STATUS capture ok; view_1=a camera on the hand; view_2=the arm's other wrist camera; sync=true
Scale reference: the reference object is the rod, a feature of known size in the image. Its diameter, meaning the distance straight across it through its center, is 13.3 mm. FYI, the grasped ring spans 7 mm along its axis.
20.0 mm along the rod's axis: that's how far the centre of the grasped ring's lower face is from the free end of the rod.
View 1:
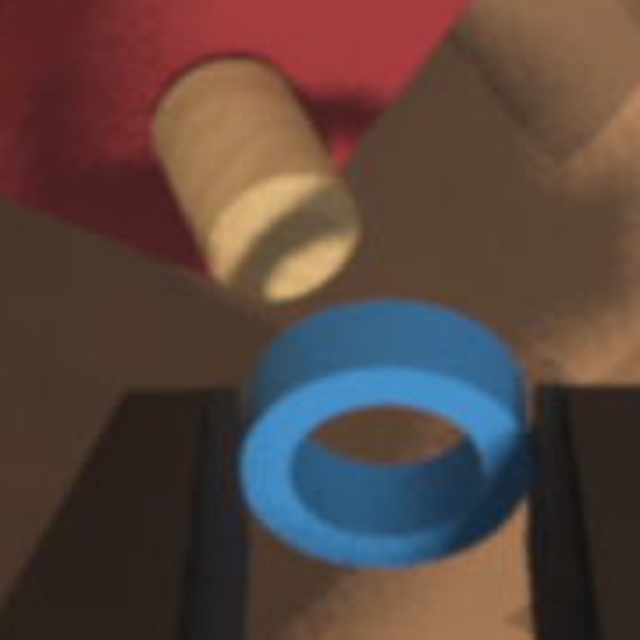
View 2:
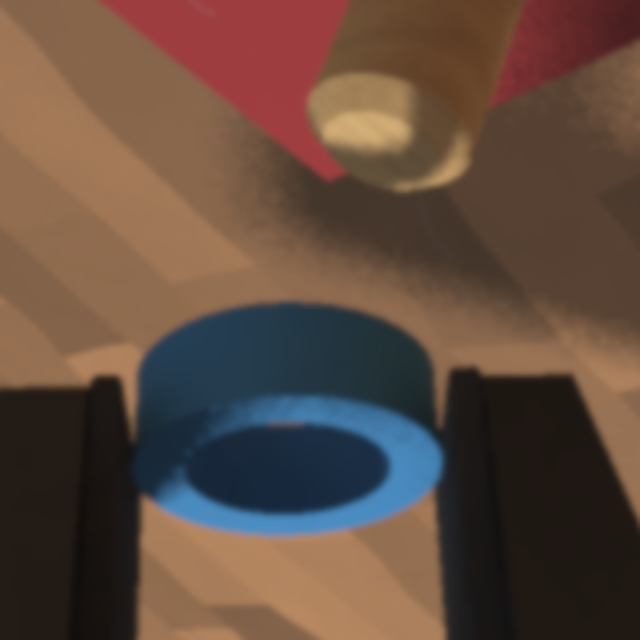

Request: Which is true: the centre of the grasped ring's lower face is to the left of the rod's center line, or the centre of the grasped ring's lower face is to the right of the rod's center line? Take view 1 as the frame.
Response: Right
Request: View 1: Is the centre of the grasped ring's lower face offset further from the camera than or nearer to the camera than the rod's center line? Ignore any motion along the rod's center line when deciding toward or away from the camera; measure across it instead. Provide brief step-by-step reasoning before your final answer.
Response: View 1: leading end at [385, 401], rod at [291, 254]
View 2: leading end at [285, 377], rod at [380, 151]
Let g be the gap along the axis, d the offset away from view 1's camera, and s the offset to the right in view 1
s ≈ 1.3 mm
In view 1 it looks 13.0 mm out along the axis: 0.69 g + 0.72 d = 13.0
In view 2 it looks 17.2 mm out along the axis: 0.82 g - 0.5 d + 0.27 s = 17.2
Solving: g = 19.9 mm, d = -1.0 mm
Answer: Nearer
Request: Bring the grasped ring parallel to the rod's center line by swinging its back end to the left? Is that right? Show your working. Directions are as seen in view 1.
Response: Leading end at [385, 401]
10 mm back along its center line: [386, 502]
If it were straight, that would be at [434, 495]
The difference has a component of 45.7 px to the left
At about 14.11 px/mm, that's 45.7 / 14.11 = 3.2 mm
Its back end leans asin(3.2 / 10) = 19° that way, so its leading end points to the right
Answer: No
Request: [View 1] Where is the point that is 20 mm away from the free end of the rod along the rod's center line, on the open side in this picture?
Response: [374, 417]
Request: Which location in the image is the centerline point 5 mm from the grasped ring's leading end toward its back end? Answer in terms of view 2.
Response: [287, 441]
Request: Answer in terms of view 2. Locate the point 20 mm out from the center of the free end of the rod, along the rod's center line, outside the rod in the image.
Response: [297, 371]
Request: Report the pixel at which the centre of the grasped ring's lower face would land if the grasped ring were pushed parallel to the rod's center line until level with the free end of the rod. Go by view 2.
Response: [369, 159]
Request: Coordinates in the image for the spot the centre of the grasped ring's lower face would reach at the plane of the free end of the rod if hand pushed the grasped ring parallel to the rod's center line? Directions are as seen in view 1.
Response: [301, 239]
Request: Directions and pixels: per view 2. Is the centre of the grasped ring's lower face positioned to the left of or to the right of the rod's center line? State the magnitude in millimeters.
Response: Left, 0.6 mm
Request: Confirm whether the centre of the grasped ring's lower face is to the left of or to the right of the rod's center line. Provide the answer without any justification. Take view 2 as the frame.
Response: Left
